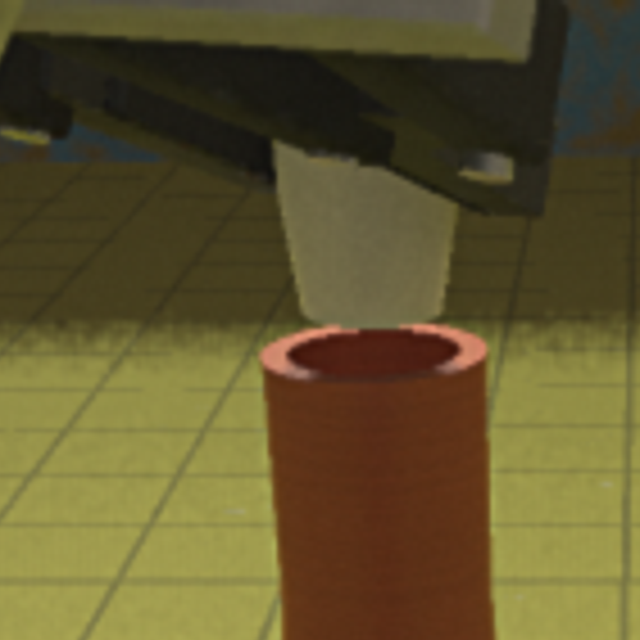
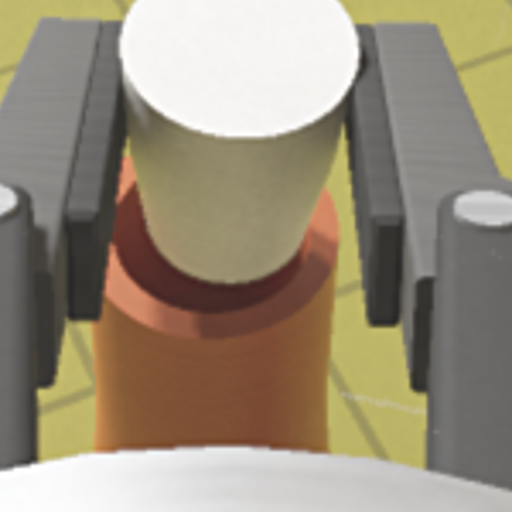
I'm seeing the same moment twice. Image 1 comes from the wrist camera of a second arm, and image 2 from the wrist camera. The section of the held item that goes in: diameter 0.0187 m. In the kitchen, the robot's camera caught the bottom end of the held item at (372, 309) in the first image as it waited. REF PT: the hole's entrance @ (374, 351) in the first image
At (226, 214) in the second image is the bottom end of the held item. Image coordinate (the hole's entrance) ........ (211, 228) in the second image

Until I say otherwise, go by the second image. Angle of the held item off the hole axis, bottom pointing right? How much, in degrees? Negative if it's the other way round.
-2
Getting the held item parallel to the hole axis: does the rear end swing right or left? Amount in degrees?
left, 2°
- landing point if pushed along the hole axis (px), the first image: (374, 358)
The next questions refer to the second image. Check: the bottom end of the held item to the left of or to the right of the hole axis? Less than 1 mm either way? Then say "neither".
right
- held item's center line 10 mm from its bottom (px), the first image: (369, 211)
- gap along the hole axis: 5.1 mm
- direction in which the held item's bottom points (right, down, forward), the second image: [-0.05, 0.73, 0.68]
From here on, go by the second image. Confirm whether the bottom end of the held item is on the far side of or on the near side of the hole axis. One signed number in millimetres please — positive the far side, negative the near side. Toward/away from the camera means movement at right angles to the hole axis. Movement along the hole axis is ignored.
-2.2
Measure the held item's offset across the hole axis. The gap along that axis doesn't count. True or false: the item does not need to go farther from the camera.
False
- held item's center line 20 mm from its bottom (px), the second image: (237, 73)
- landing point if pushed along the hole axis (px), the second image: (226, 248)
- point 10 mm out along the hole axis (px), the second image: (211, 162)
